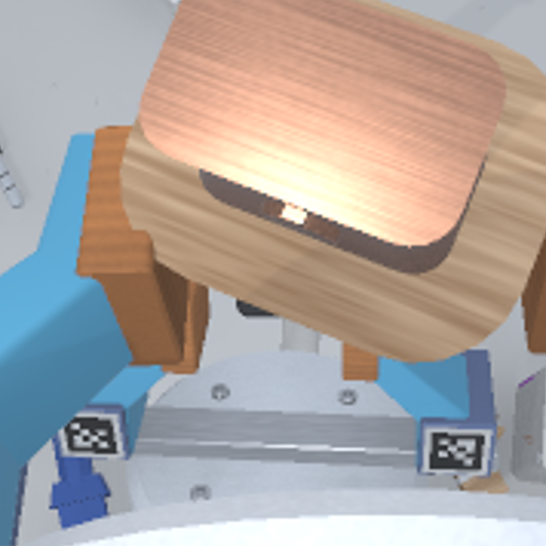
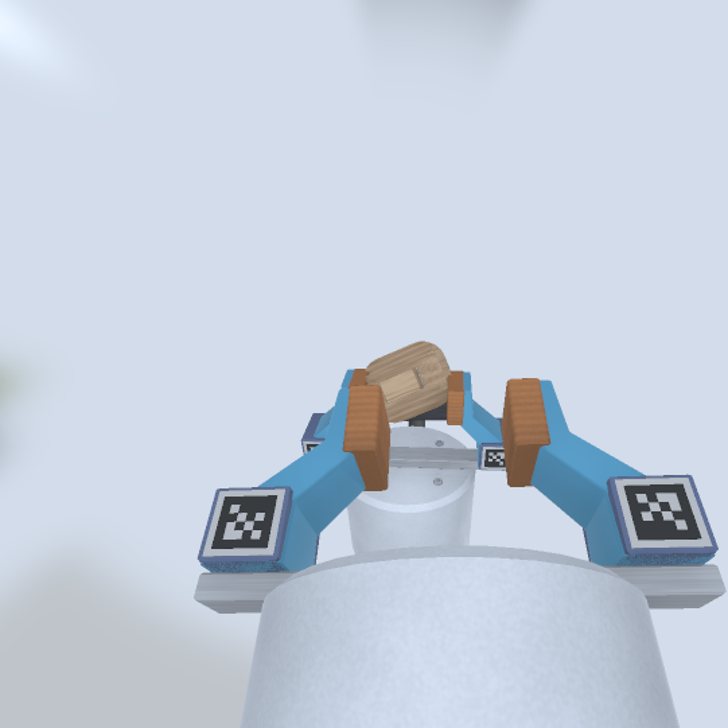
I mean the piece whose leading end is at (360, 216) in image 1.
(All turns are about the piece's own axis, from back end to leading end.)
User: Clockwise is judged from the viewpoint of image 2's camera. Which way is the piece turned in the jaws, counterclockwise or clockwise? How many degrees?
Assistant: Counterclockwise, 23.8°

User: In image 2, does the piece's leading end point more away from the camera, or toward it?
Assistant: Toward

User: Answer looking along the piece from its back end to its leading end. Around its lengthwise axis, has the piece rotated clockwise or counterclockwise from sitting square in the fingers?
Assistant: Clockwise

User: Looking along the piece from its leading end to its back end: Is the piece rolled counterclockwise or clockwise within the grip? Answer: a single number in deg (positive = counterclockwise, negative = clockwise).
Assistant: +23.8

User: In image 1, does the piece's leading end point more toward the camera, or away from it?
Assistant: Away
